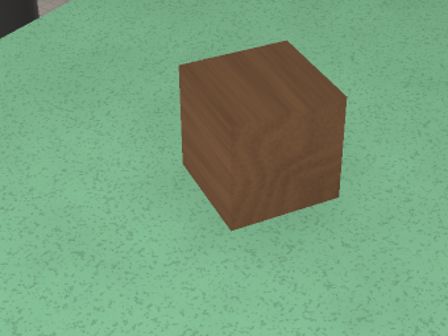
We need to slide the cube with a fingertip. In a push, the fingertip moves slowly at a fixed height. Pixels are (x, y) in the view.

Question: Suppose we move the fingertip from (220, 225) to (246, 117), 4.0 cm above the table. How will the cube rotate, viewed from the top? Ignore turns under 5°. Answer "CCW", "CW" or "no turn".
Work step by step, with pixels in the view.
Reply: In the view, it goes mostly up.
The center of mass is at (259, 132). Projected to the push's height, it's at (260, 108).
The push's line passes left of the center of mass.
Pushing up, left of the center of mass, turns it clockwise.
Answer: CW
